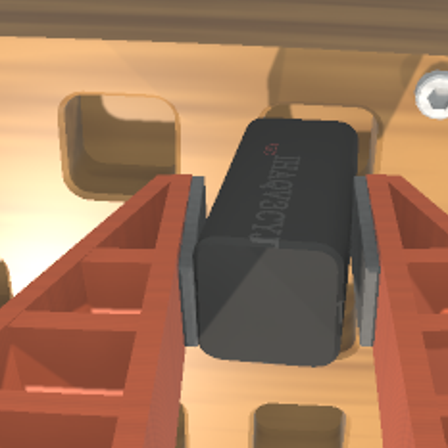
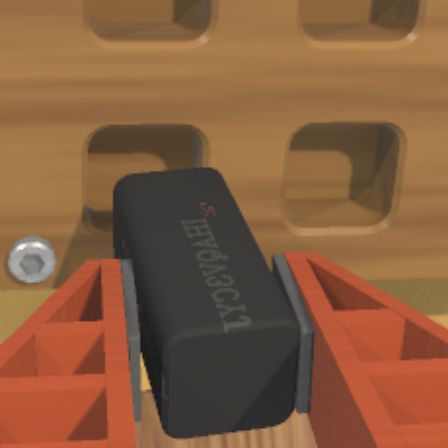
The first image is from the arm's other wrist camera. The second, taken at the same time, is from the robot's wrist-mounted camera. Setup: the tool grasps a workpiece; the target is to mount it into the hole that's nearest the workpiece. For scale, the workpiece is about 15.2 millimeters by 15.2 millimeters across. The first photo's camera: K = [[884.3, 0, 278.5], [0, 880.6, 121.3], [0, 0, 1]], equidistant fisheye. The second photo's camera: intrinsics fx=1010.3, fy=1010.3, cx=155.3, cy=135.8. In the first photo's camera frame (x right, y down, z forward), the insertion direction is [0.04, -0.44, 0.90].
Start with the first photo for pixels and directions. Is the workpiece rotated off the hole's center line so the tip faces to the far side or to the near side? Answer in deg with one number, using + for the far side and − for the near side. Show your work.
Tip at [301, 169]
30 mm back along its center line: [272, 285]
If it were straight, that would be at [296, 305]
The difference has a component of 18.4 px to the near side
At about 7.44 px/mm, that's 18.4 / 7.44 = 2.5 mm
Its rear end leans asin(2.5 / 30) = 5° that way, so its tip points to the far side
So: +5
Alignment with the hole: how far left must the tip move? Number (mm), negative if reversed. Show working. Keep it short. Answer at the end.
Tip at [301, 169], hole at [318, 159]
Gap along the axis ≈ 6.7 mm
Pushed straight in, it lands at [301, 147]
Its miss has a component of 16.4 px left
Scale that way ≈ 7.0 px/mm
Offset = 16.4 / 7.0 = 2.3 mm
So: -2.3
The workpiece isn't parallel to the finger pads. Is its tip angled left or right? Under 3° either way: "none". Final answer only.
Right
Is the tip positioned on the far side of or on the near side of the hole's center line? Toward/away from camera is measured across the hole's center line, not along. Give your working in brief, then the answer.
The first photo: tip at [301, 169], hole at [318, 159]
The second photo: tip at [167, 216], hole at [145, 183]
Let g be the gap along the axis, d the offset away from the first photo's camera, and s the offset to the right in the first photo
s ≈ -2.3 mm
In the first photo it looks 1.4 mm out along the axis: 0.48 g + 0.88 d + 0.02 s = 1.4
In the second photo it looks 5.2 mm out along the axis: 0.44 g - 0.88 d - 0.18 s = 5.2
Solving: g = 6.8 mm, d = -2.1 mm
So: Near side
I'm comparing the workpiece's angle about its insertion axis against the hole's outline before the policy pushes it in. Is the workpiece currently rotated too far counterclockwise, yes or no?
Yes.
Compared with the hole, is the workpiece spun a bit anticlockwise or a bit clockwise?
anticlockwise
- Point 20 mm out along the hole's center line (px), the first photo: [318, 236]
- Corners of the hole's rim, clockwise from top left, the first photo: [262, 105], [380, 111], [370, 210], [259, 205]
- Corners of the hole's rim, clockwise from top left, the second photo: [88, 130], [205, 129], [199, 233], [87, 235]
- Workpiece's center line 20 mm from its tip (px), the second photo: [201, 303]
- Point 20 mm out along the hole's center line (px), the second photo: [161, 252]
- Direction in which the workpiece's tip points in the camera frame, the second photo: [-0.19, -0.45, 0.87]
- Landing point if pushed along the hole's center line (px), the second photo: [161, 195]
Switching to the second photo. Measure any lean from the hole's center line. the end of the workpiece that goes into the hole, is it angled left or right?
left
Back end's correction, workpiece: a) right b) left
b
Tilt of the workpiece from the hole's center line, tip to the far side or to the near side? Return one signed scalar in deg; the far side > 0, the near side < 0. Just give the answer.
-6
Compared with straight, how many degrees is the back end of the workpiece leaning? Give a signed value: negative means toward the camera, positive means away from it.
+6°
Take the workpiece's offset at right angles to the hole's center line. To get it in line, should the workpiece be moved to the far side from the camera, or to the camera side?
To the camera side, 2.5 mm.
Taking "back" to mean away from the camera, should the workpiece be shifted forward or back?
forward
